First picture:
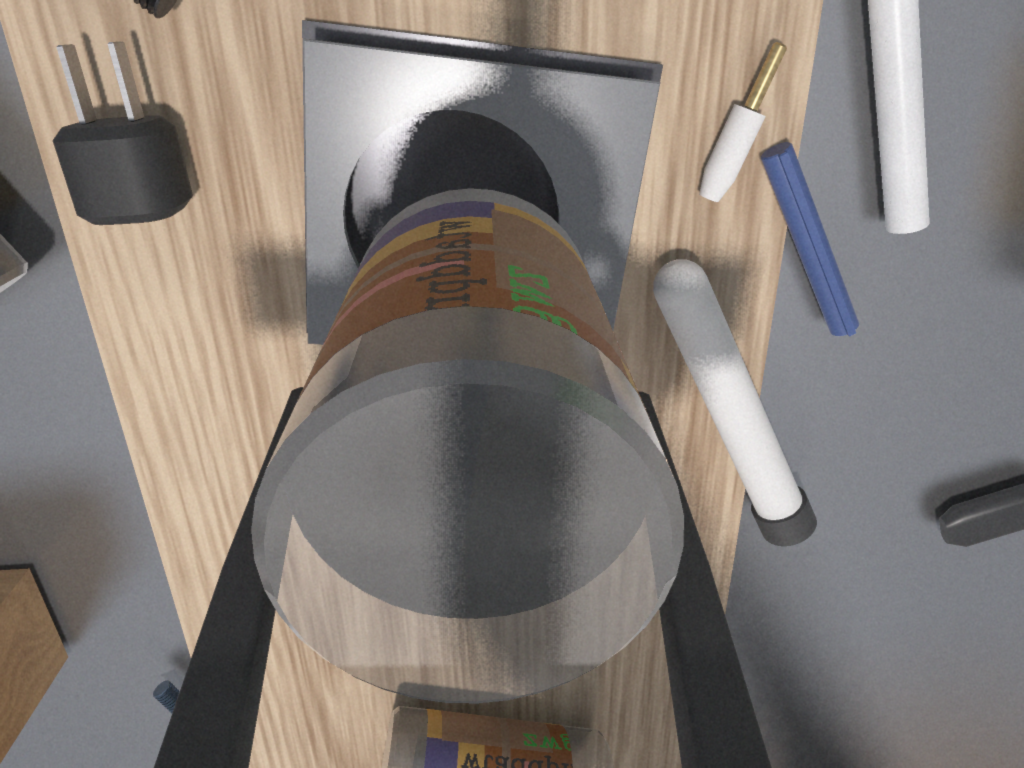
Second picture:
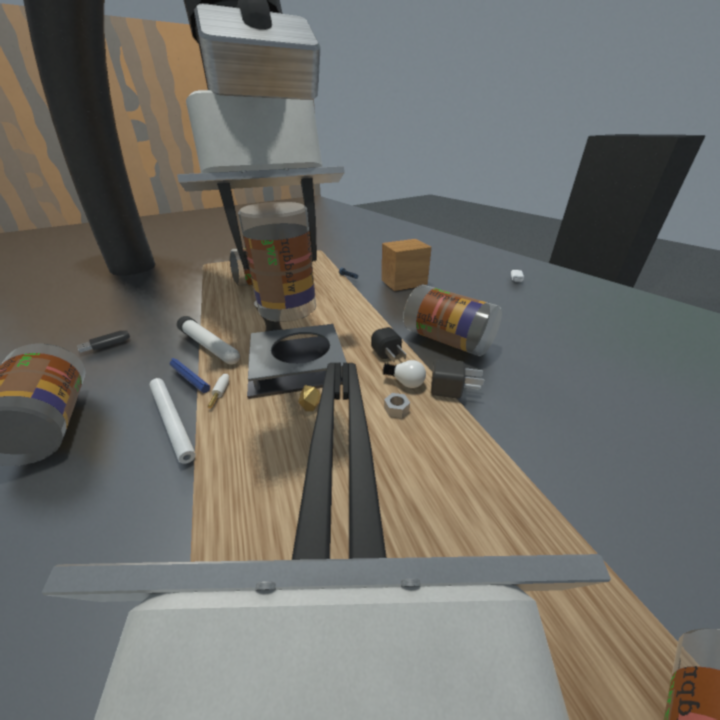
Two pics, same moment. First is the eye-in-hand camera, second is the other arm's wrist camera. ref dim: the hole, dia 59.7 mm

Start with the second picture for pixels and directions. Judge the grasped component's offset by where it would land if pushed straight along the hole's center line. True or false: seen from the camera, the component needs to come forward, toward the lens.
True
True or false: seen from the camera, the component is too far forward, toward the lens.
False
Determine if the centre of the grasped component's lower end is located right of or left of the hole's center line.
Left
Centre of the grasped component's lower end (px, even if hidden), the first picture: (474, 304)
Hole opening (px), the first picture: (452, 224)
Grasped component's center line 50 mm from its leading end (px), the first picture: (472, 406)
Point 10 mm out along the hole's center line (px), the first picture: (450, 233)
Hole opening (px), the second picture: (300, 346)
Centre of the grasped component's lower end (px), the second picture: (288, 309)
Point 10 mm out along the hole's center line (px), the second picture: (299, 338)
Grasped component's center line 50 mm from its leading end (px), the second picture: (280, 257)
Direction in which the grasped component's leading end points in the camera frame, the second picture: [0.02, 0.82, 0.57]
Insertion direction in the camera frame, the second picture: [0.01, 0.82, 0.57]
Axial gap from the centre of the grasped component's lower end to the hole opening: 38.7 mm
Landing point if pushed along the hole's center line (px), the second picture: (293, 343)
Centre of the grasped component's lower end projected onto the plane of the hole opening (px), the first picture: (475, 255)
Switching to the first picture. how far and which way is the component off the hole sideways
7.0 mm right
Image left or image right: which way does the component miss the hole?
Image right
